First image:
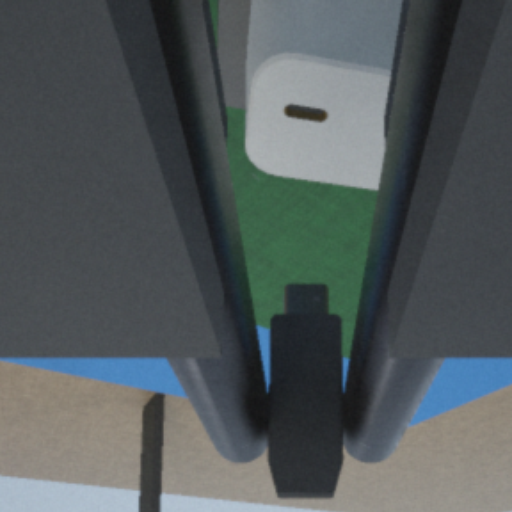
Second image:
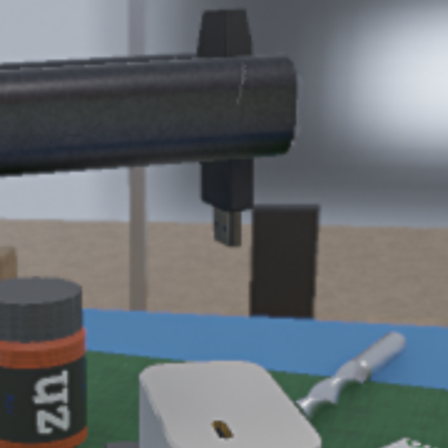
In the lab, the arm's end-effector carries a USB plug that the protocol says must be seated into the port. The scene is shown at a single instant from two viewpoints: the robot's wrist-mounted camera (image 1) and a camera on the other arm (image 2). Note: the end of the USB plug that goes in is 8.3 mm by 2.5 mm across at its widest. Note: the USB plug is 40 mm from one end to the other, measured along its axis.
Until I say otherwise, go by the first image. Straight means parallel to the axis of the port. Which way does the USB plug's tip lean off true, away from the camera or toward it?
Away

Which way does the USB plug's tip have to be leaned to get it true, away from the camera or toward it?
Toward

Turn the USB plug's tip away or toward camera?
toward

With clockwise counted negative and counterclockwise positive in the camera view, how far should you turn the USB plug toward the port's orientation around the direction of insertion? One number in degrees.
-10.8°
